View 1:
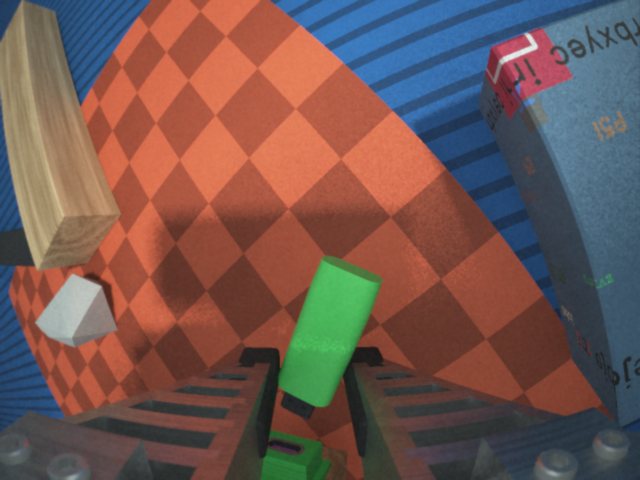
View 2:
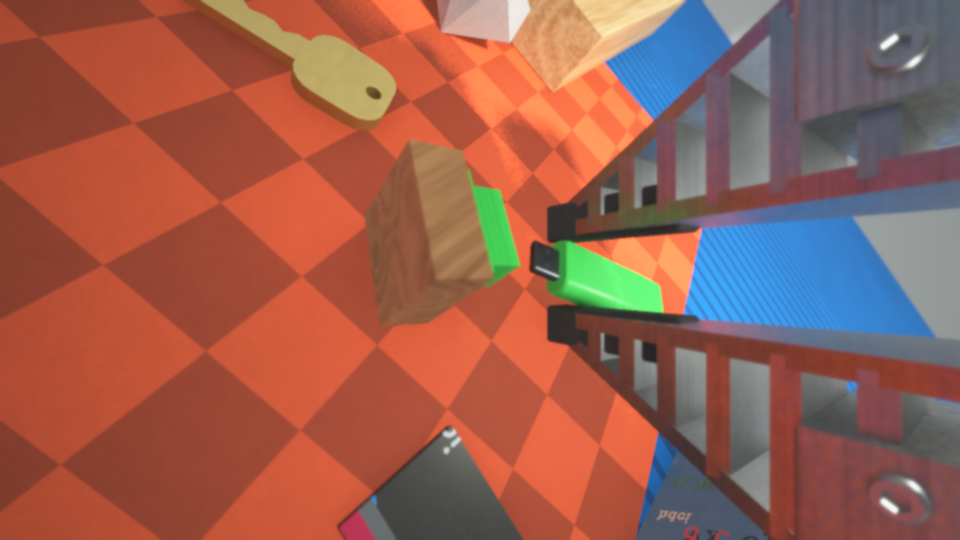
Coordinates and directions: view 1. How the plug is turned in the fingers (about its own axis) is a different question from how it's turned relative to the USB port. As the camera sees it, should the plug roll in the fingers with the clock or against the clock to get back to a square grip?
against the clock
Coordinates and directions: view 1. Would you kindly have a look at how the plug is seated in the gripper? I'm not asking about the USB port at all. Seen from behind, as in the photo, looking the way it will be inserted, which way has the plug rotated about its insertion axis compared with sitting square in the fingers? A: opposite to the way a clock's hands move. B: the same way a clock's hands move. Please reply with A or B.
B
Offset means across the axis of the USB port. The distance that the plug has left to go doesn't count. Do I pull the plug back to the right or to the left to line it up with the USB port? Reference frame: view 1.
left
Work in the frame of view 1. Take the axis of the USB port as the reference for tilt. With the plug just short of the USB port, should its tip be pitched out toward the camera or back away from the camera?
Out toward the camera
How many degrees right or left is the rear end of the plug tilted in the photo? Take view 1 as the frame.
18° right.
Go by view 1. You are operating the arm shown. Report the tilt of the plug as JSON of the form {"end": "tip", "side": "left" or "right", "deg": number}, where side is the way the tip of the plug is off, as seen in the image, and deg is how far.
{"end": "tip", "side": "left", "deg": 18}
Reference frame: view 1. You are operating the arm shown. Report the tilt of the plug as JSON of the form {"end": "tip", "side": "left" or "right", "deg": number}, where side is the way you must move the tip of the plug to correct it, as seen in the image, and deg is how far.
{"end": "tip", "side": "right", "deg": 18}
